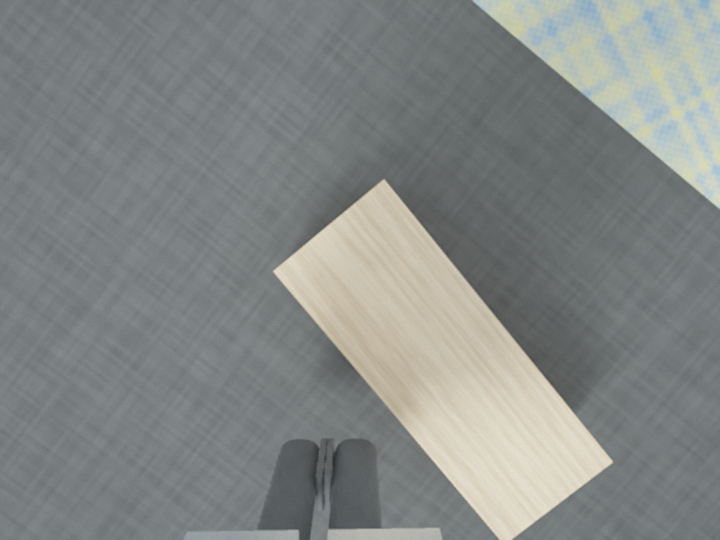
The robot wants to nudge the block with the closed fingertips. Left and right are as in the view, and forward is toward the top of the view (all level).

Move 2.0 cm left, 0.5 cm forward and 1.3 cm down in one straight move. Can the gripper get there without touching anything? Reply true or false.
true

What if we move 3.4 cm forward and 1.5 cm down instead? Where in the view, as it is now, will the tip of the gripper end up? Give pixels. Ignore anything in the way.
(330, 328)

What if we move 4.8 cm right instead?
(490, 451)

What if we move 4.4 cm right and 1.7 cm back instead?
(474, 507)

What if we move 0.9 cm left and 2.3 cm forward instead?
(298, 378)
